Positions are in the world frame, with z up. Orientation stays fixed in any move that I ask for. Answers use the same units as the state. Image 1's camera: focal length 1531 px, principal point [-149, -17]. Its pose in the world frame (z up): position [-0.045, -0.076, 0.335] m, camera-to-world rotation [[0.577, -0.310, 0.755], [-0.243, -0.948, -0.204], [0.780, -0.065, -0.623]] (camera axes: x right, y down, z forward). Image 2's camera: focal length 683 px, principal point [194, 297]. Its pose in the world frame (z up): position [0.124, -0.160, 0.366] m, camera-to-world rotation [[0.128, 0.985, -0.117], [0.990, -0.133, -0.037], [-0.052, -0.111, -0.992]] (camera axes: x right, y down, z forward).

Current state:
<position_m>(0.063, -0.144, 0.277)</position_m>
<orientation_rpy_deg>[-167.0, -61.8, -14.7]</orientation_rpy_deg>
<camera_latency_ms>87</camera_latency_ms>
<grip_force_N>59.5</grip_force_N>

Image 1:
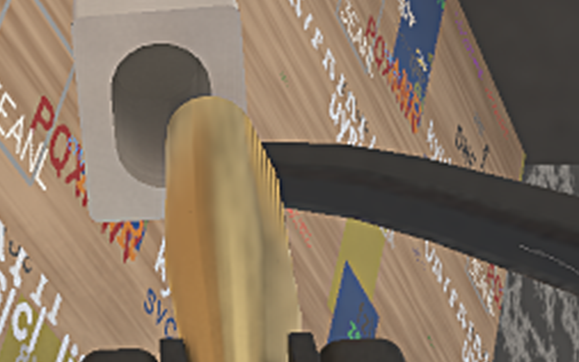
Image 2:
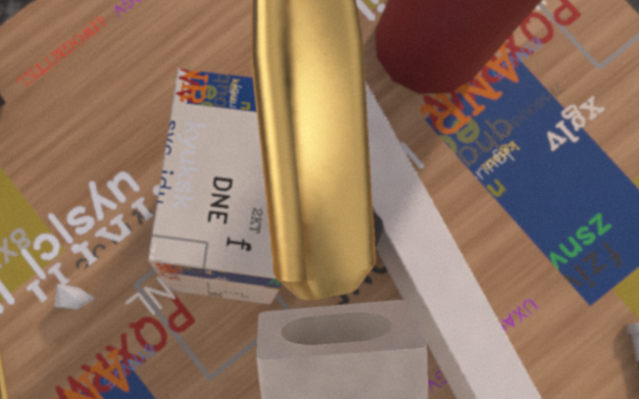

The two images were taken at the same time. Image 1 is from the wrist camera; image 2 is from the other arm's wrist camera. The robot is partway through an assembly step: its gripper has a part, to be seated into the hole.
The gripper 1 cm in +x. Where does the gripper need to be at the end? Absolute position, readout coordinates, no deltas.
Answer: (0.073, -0.144, 0.277)
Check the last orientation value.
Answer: [-167.0, -61.8, -14.7]
